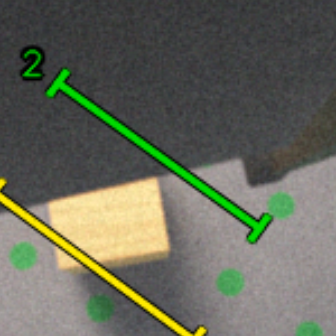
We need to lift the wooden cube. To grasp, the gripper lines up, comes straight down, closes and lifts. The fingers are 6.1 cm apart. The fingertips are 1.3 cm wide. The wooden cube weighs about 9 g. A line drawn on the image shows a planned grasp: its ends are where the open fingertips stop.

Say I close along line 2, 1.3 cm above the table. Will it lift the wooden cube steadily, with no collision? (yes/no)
no
